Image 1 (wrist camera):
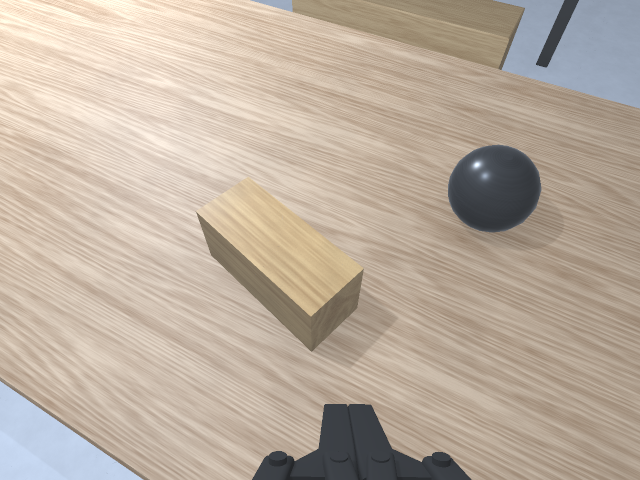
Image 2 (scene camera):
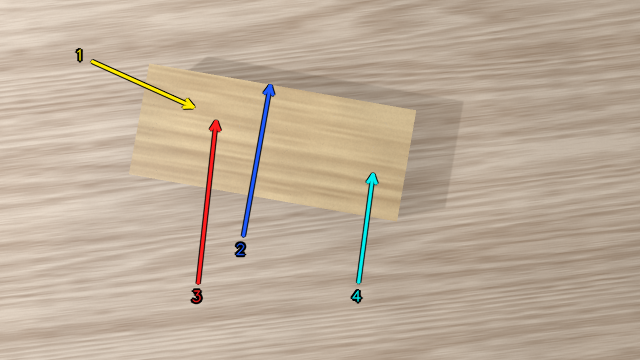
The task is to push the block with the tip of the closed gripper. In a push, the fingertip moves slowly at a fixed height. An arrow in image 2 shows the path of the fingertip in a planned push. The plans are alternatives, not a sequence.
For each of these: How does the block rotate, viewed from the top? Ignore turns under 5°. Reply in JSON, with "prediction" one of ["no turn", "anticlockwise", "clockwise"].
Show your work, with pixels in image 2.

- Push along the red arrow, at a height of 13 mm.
Center of mass: (276, 146)
Path: (198, 282) to (216, 121)
Looking along the push, its line passes 31 mm left of the center of mass.
Pushing on the left turns it clockwise.
Answer: {"prediction": "clockwise"}

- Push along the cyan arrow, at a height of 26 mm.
Center of mass: (276, 146)
Path: (358, 282) to (373, 174)
Looking along the push, its line passes 47 mm right of the center of mass.
Pushing on the right turns it counterclockwise.
Answer: {"prediction": "anticlockwise"}
